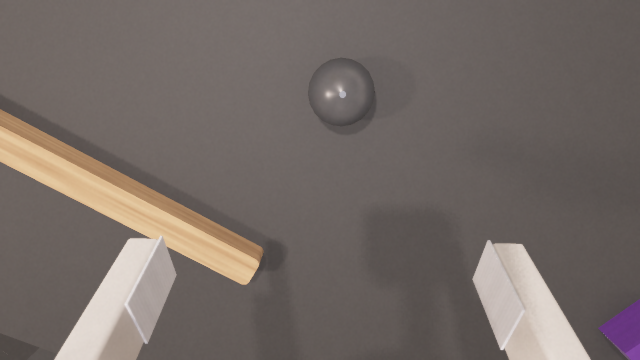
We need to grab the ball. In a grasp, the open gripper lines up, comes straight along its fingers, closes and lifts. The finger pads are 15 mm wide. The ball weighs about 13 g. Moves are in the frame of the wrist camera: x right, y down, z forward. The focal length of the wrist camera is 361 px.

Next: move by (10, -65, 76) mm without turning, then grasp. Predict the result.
It slips out of the fingers as they lift.

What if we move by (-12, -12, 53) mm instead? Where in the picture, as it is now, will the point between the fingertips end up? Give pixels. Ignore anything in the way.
(293, 202)

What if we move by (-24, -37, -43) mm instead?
(160, 66)

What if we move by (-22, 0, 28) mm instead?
(257, 240)
